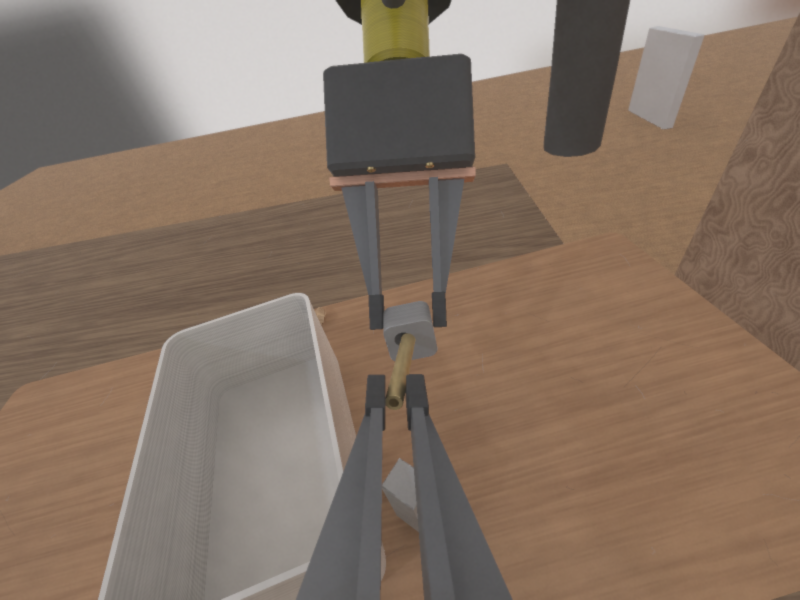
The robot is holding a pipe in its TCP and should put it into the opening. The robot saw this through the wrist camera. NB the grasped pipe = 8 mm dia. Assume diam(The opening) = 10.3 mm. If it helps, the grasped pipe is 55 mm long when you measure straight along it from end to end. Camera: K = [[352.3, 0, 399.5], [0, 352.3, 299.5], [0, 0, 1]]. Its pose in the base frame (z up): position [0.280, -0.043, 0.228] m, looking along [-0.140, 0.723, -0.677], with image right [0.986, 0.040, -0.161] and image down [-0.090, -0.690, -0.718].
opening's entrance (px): (403, 339)
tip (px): (408, 339)
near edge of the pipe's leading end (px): (408, 333)
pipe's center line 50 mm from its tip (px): (395, 395)
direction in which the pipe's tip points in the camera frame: [0.13, -0.39, 0.91]
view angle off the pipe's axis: 30 degrees
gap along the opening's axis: 4.6 mm
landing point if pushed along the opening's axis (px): (407, 334)

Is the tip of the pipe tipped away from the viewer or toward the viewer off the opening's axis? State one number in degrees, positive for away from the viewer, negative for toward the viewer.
10

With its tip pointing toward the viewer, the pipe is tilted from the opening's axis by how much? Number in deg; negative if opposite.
-10

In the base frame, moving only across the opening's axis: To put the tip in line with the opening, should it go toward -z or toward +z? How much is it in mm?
-z, 2.9 mm

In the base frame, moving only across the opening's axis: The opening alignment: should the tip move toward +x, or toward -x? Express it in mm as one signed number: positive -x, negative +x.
3.2

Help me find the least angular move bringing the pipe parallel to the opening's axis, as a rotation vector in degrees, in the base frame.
[11, 3, 8]

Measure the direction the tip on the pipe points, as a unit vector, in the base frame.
[0.04, 0.93, -0.36]

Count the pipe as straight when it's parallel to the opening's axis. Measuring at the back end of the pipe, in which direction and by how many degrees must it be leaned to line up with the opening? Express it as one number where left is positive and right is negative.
-10°

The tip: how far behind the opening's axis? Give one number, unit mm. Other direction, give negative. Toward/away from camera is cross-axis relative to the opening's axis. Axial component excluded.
-3.2

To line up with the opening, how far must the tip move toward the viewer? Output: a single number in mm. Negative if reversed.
-3.2
